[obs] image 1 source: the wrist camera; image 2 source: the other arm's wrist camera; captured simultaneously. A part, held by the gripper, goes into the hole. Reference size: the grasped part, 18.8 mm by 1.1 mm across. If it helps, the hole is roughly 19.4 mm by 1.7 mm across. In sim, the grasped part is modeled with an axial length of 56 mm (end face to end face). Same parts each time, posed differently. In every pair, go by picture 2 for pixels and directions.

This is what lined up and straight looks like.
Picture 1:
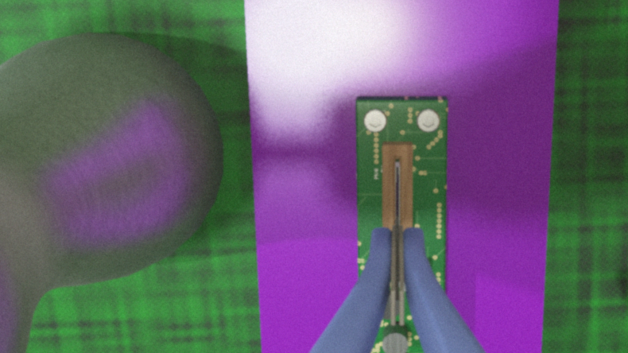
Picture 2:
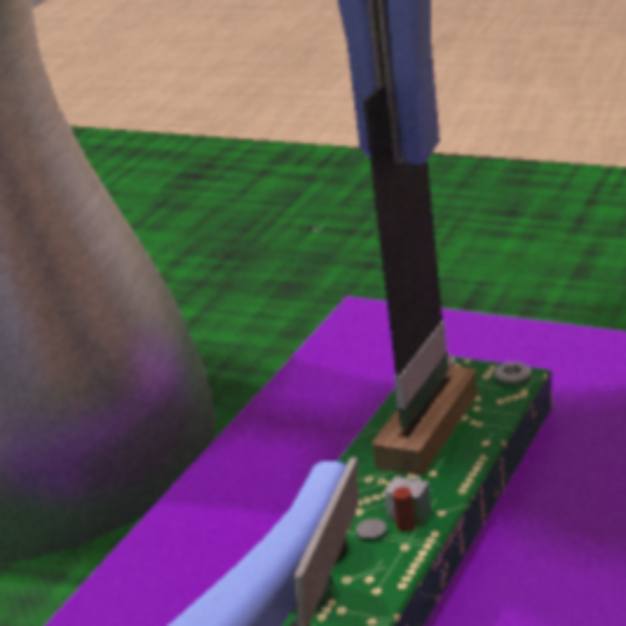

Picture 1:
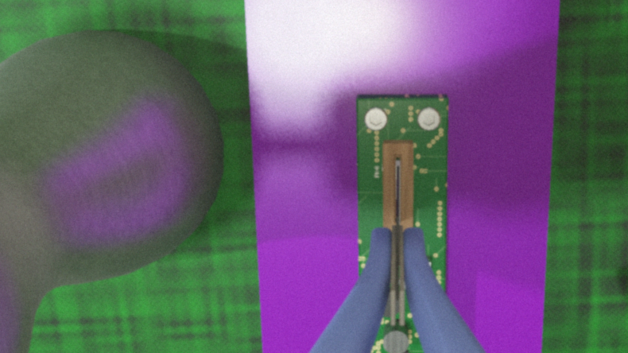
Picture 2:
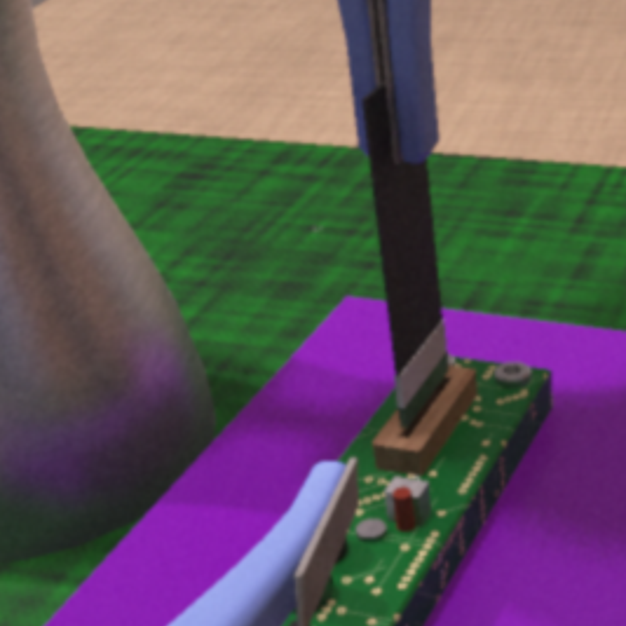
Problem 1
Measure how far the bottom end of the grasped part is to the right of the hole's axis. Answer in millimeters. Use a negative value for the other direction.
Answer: 0

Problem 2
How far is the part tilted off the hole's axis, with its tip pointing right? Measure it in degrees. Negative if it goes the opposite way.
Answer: 0

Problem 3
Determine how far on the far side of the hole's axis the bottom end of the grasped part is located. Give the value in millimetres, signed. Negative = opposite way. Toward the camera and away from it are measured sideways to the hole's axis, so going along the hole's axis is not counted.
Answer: 0
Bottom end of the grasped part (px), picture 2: (425, 398)
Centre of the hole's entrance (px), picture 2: (425, 405)
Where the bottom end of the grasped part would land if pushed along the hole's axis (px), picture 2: (426, 405)

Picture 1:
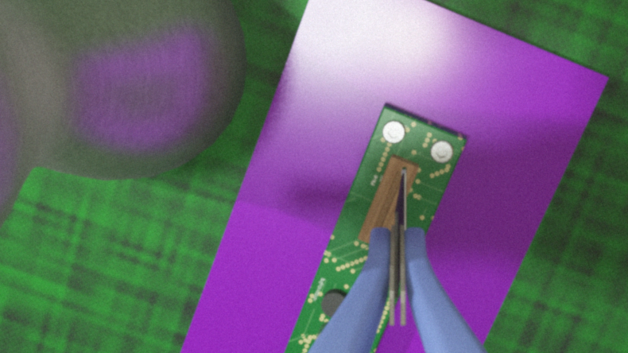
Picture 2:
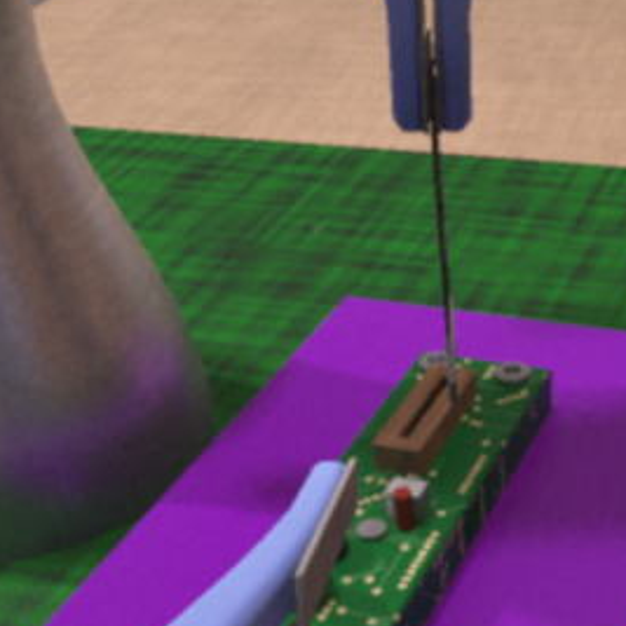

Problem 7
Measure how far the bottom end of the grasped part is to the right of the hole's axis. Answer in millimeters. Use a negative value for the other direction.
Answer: 5

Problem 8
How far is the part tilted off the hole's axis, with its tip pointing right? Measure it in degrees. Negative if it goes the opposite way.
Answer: -1

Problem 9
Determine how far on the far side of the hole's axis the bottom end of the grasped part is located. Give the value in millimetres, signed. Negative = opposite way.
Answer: 2
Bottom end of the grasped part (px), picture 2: (453, 374)
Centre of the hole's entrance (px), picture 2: (425, 405)
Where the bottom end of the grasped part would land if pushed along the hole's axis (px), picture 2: (455, 396)

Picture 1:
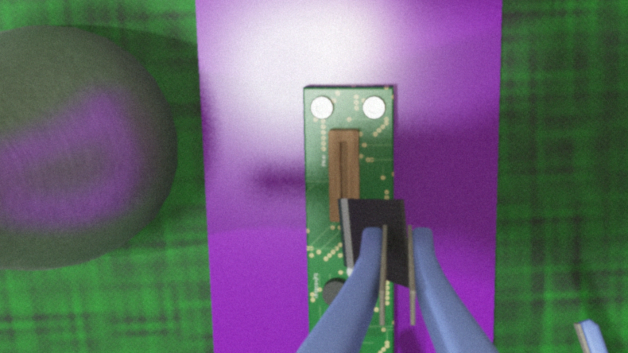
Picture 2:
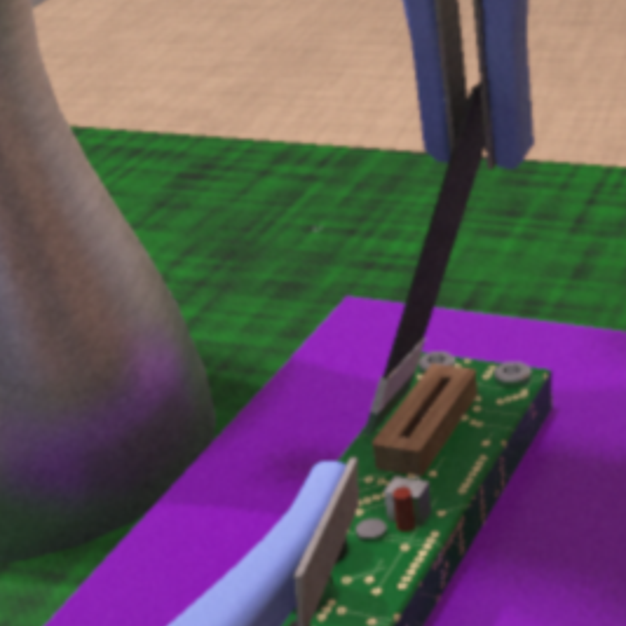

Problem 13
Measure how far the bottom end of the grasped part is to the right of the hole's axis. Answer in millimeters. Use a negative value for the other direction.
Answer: -6

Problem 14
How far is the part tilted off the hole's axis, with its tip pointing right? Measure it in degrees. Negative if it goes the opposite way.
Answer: -21

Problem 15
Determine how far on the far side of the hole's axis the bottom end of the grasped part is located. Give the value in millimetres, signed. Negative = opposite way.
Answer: -13
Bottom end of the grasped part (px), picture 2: (387, 411)
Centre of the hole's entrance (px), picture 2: (425, 405)
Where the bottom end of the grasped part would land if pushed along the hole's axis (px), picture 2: (392, 451)

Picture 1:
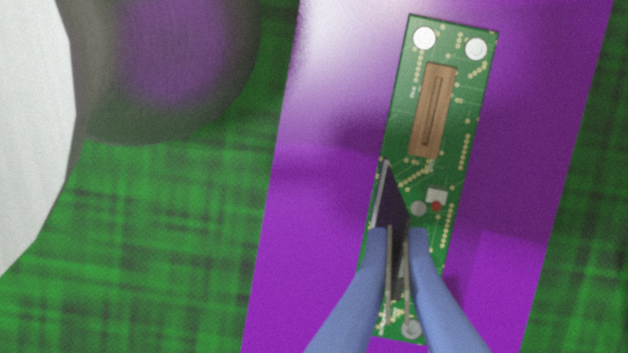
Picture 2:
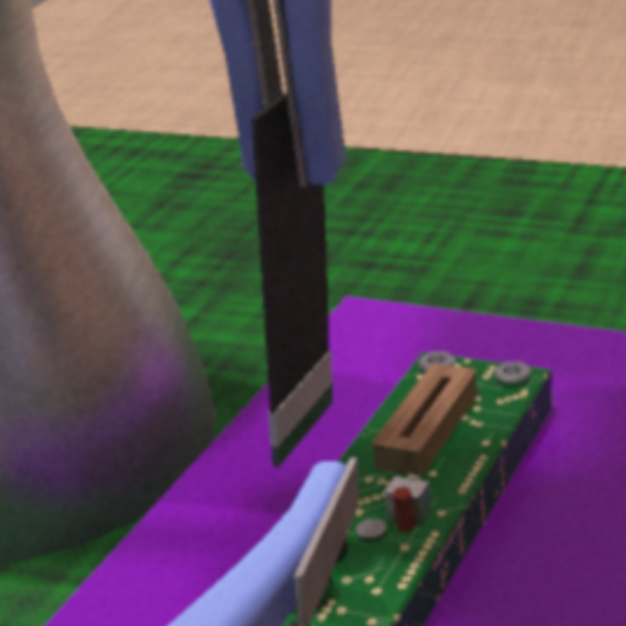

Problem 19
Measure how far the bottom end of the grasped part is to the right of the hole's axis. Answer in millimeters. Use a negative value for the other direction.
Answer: -20

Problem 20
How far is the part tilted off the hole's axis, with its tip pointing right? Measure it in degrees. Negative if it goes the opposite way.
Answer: -5

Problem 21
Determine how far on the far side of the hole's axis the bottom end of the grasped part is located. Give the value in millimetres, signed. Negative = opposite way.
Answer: -15
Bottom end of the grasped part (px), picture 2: (303, 433)
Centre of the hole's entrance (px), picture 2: (425, 405)
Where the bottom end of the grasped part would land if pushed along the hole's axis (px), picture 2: (309, 472)
